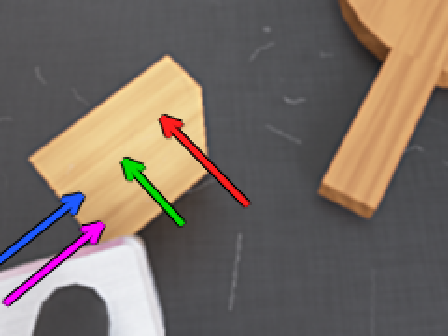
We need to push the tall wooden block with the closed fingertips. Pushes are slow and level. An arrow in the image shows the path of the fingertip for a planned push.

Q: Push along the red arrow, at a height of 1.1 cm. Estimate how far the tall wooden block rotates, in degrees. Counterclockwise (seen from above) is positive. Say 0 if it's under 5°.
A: 36
